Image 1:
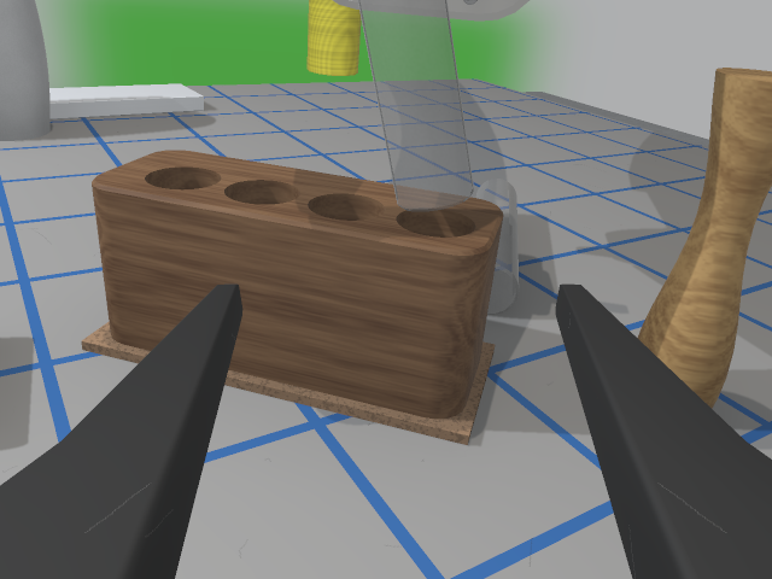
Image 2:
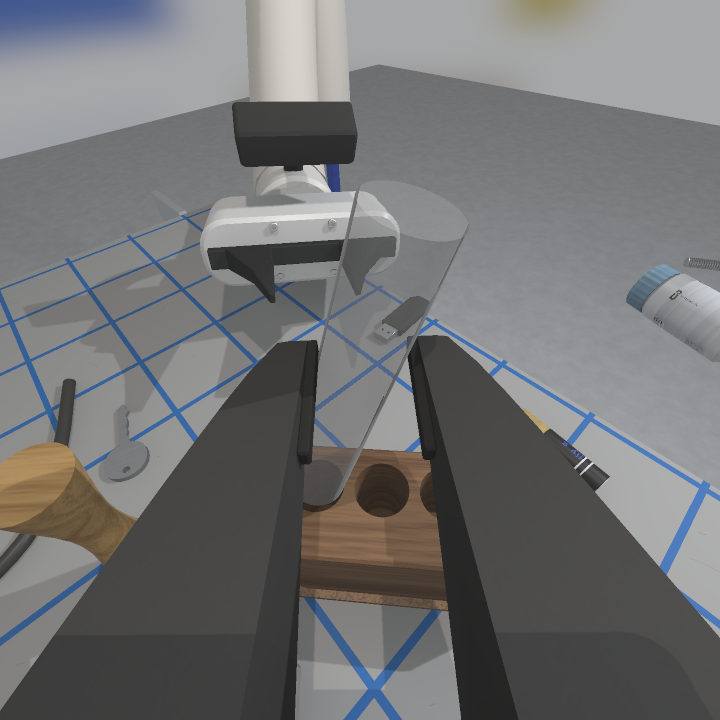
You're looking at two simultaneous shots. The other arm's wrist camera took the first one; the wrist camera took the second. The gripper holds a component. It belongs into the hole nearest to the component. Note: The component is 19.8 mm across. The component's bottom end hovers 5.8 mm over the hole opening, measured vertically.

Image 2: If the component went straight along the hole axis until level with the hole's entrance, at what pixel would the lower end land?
(319, 486)

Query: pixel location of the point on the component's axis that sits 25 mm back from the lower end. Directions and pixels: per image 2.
(329, 445)

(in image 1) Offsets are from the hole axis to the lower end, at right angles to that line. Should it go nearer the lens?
Yes

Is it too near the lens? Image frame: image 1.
No

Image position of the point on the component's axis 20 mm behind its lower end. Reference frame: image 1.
(422, 121)

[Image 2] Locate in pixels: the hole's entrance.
(317, 484)

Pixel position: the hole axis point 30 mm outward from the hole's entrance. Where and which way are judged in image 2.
(306, 445)

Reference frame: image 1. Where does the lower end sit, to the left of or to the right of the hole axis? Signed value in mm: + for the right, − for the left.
-0.7

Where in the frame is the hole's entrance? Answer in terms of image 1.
(435, 222)

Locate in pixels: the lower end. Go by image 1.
(435, 199)

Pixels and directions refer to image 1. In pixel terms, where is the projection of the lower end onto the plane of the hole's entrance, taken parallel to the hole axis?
(433, 220)

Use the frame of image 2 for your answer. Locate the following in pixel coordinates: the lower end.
(317, 479)

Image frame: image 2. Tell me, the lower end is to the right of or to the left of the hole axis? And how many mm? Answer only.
0.5 mm right
